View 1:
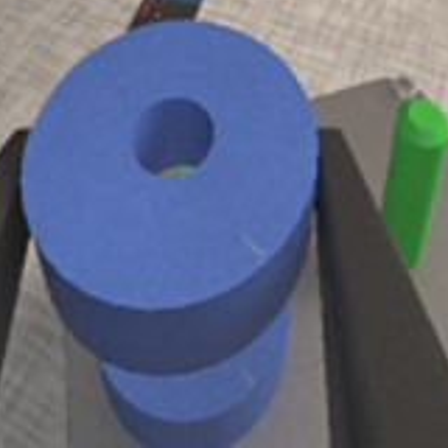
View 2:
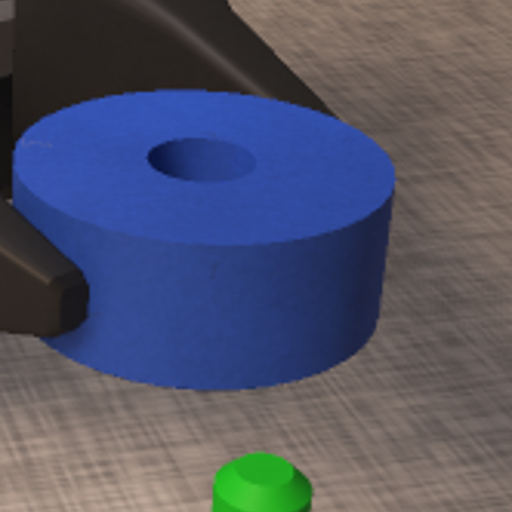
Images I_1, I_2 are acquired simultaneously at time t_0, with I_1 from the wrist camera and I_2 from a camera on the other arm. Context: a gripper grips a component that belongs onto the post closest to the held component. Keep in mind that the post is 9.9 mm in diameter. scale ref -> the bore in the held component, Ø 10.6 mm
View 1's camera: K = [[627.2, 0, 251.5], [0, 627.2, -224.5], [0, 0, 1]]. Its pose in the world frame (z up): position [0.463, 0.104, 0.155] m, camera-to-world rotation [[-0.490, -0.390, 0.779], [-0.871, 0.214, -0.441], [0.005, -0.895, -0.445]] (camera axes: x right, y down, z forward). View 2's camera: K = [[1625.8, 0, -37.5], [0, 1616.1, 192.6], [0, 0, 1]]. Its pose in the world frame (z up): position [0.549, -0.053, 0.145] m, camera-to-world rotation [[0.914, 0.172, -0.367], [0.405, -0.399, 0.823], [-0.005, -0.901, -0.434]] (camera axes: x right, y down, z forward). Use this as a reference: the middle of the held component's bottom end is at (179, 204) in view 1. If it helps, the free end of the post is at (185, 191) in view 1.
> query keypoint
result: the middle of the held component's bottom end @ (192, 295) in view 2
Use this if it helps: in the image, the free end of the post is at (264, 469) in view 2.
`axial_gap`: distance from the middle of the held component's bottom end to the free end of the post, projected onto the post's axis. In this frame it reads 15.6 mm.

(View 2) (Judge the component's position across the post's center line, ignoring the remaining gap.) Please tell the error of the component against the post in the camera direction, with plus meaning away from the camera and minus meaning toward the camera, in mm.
+6.7 mm
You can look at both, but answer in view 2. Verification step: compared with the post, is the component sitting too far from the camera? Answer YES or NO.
YES
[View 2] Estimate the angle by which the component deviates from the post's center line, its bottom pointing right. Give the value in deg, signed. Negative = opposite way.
0
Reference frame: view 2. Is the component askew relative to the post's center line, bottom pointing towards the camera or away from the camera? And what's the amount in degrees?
0°
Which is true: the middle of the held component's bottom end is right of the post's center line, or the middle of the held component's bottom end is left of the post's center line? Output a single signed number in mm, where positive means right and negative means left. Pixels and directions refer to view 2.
-8.4
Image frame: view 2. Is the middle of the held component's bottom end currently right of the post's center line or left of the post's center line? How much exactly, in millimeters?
left, 8.4 mm
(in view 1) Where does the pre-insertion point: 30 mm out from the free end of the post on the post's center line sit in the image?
(176, 65)
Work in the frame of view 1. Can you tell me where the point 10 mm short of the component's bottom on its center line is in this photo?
(175, 159)
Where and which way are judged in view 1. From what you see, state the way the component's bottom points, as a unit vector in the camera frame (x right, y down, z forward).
[0.00, 0.89, 0.45]
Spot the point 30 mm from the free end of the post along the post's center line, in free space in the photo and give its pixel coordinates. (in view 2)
(288, 202)
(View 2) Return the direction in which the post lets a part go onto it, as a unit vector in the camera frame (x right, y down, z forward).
[0.01, 0.90, 0.43]
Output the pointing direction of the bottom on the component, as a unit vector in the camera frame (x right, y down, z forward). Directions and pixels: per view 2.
[0.00, 0.90, 0.43]
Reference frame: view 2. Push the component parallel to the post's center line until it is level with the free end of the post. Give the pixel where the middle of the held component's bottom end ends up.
(184, 424)
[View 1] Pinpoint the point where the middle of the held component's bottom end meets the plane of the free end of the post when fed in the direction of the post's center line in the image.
(184, 266)
